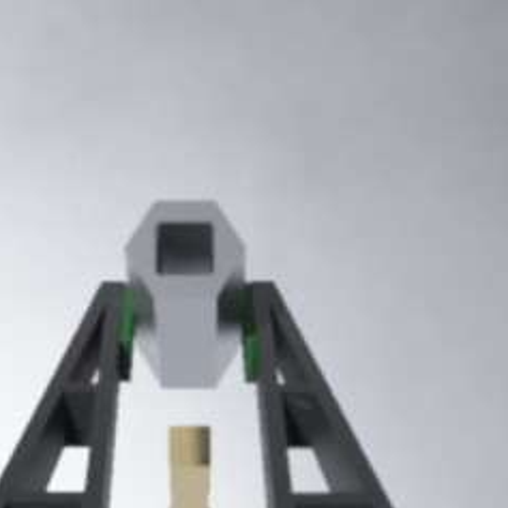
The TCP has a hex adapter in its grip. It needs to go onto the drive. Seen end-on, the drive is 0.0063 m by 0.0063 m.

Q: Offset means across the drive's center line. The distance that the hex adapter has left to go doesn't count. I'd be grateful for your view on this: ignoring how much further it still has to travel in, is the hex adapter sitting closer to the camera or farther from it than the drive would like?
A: farther
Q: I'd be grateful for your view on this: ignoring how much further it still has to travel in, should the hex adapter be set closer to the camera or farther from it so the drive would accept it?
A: closer
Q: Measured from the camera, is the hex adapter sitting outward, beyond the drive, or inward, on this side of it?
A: Outward
